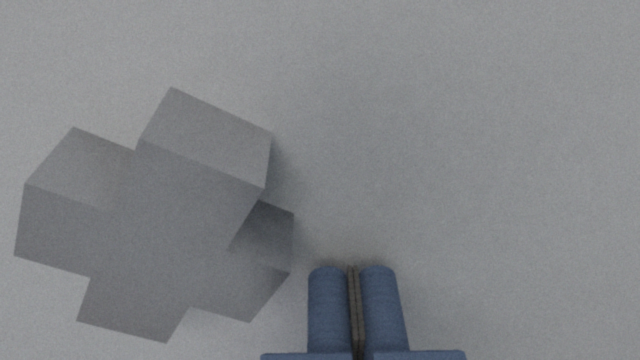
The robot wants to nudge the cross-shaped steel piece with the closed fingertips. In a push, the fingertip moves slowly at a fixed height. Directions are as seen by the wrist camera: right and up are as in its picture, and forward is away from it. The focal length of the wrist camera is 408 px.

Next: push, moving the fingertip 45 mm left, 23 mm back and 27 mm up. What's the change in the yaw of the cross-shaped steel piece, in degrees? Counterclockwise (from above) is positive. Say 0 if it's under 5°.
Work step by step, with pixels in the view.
The push goes from [351, 283] to [189, 202].
In the view, it goes mostly left.
The center of mass is at [168, 232]. Projected to the push's height, it's at [172, 221].
The push's line passes above the center of mass.
Pushing left, above the center of mass, turns it counterclockwise.
Answer: 23

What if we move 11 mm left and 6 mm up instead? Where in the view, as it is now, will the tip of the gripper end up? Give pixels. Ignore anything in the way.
[316, 264]

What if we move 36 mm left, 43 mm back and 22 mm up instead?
[201, 233]
